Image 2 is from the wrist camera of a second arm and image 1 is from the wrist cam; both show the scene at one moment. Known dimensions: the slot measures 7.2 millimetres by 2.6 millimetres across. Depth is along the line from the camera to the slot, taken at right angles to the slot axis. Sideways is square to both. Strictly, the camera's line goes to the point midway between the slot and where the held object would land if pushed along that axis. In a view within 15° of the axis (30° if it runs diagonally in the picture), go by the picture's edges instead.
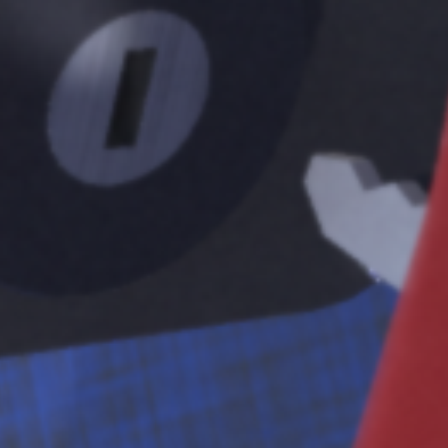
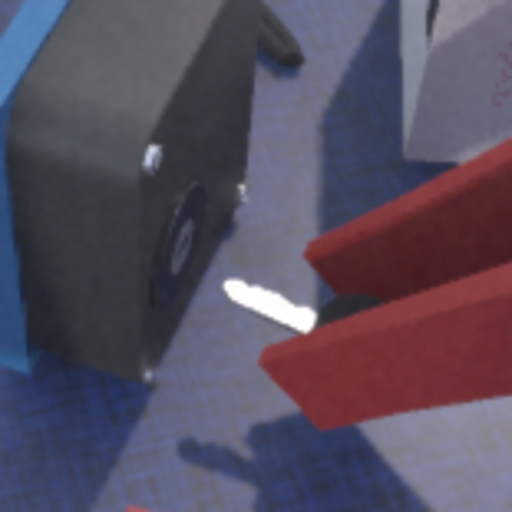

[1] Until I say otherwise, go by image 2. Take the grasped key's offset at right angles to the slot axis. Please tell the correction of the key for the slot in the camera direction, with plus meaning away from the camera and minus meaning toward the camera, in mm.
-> -5.4 mm
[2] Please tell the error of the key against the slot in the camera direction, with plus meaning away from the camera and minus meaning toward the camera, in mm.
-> +5.4 mm
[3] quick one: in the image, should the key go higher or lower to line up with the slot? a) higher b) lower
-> a
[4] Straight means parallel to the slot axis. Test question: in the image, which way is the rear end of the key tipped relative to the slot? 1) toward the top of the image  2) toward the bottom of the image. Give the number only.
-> 2
